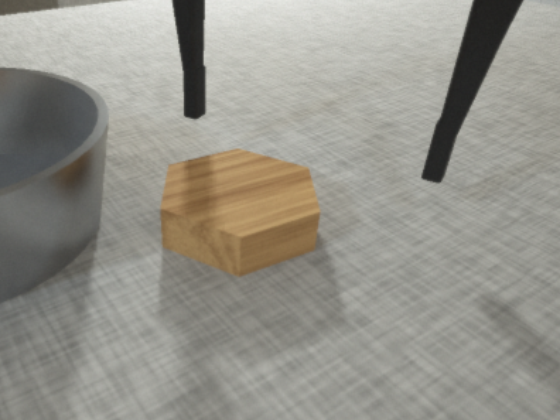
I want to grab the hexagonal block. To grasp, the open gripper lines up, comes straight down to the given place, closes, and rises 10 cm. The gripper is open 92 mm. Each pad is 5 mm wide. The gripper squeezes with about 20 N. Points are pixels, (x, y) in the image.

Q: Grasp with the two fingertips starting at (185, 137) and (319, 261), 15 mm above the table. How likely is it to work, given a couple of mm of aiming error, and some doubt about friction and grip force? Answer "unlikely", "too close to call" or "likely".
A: too close to call
